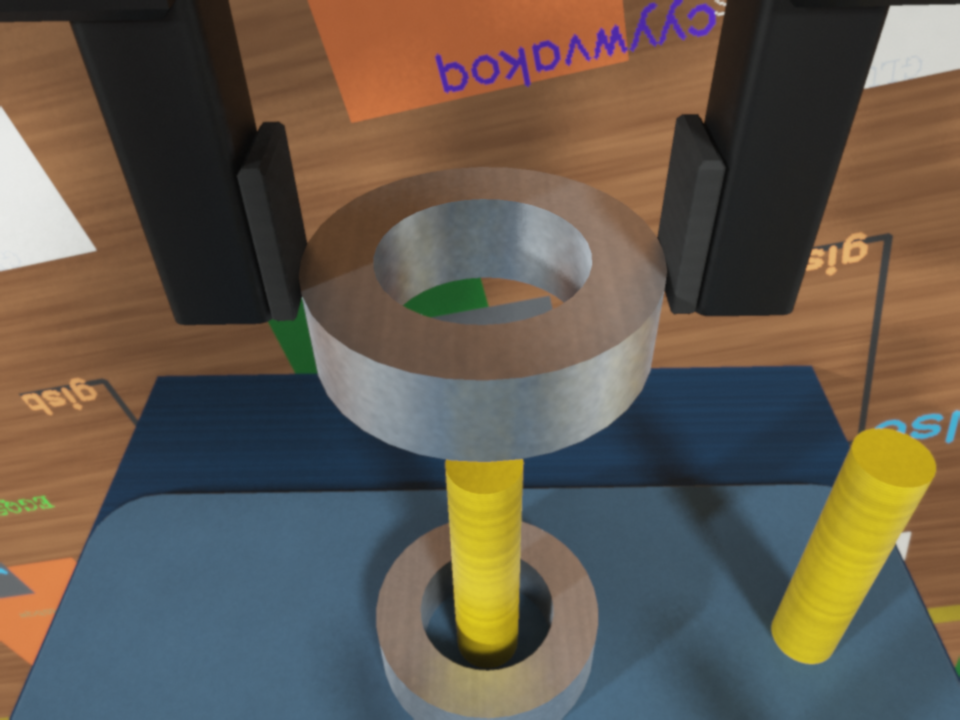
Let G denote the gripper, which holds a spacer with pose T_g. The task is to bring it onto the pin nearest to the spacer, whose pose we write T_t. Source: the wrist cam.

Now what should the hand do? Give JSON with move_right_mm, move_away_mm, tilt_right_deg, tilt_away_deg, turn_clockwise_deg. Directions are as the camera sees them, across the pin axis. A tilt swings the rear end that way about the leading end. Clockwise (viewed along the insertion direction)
{"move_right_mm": -0.2, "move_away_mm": 3.2, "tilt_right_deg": 0, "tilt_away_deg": 0, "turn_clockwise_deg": 0}
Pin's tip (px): (484, 463)
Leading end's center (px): (483, 336)
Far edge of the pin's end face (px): (483, 434)
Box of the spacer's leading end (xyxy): [316, 244, 652, 463]
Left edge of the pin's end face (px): (445, 463)
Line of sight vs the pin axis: 40.5 degrees
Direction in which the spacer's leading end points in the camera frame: [0.02, 0.74, 0.67]
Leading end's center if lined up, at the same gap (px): (481, 317)
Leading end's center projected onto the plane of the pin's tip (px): (486, 483)
